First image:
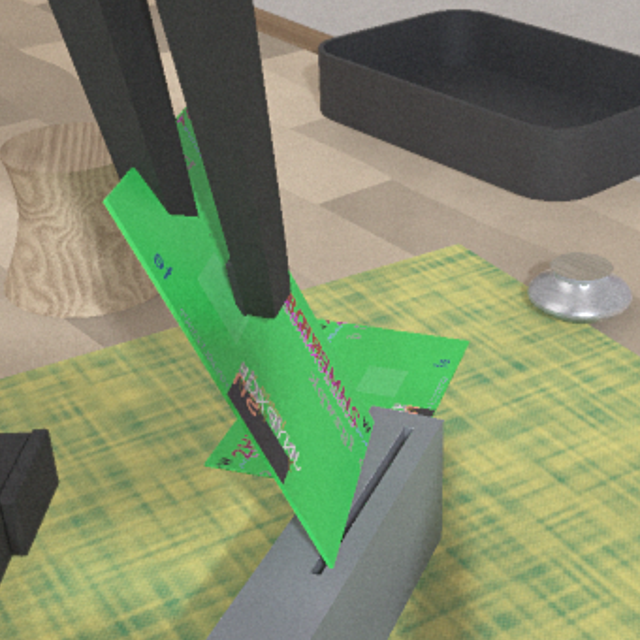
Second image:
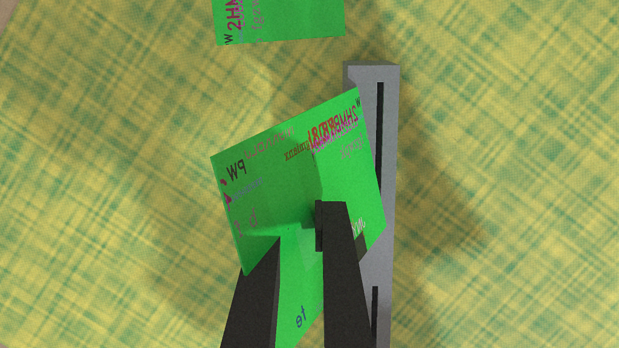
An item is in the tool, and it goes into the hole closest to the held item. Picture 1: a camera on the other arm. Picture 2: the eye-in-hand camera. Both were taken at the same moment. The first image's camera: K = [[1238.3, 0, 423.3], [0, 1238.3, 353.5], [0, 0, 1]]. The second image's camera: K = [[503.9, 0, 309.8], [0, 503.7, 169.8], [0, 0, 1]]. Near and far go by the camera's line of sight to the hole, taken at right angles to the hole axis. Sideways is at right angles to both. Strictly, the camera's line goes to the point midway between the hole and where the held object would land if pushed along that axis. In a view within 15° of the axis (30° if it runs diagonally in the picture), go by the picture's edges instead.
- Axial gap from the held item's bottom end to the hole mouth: 0.7 mm
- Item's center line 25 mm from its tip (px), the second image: (346, 181)
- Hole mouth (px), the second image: (378, 157)

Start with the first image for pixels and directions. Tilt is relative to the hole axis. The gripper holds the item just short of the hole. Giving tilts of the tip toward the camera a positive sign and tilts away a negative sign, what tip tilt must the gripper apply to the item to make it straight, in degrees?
-5.8°

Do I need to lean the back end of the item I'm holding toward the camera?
Yes.

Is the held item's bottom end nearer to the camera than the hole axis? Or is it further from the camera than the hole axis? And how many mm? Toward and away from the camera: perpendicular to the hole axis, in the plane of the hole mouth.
0.9 mm further

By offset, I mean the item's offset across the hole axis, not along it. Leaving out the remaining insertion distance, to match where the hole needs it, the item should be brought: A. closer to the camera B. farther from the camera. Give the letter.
A
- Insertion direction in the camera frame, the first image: [-0.01, 0.86, 0.51]
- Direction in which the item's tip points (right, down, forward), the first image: [0.43, 0.81, 0.41]
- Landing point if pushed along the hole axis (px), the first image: (354, 492)

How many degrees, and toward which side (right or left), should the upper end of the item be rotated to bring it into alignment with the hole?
25.3° to the right

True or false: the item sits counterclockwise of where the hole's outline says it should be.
True.

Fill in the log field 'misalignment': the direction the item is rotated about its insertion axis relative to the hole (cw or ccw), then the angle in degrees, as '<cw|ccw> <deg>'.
ccw 12.9
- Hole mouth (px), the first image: (365, 494)
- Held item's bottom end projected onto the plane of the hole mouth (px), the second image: (371, 158)

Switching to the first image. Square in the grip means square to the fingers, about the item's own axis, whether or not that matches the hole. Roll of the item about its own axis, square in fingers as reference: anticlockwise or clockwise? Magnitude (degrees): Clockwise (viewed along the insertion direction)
14.0° anticlockwise
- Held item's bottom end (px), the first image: (354, 489)

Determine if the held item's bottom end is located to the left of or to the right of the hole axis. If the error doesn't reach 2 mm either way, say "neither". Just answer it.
Left
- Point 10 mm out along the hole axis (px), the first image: (364, 457)
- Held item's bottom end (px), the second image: (371, 158)
